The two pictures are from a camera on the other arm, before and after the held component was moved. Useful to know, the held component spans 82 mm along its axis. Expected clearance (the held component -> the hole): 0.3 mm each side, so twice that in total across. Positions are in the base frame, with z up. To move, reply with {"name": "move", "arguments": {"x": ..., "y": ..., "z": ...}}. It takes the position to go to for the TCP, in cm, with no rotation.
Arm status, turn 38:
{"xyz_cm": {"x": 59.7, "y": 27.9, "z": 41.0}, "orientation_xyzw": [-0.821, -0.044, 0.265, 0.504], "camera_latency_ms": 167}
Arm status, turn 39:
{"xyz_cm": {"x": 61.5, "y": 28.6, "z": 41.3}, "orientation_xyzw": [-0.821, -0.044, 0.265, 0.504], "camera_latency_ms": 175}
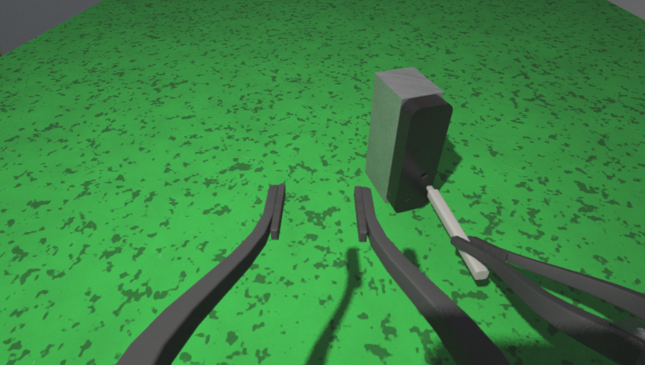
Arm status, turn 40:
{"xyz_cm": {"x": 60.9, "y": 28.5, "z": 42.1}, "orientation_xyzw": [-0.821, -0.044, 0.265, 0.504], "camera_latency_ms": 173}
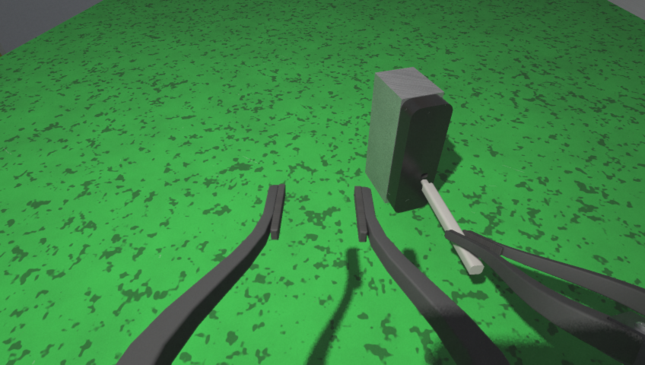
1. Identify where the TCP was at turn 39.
{"x": 61.5, "y": 28.6, "z": 41.3}
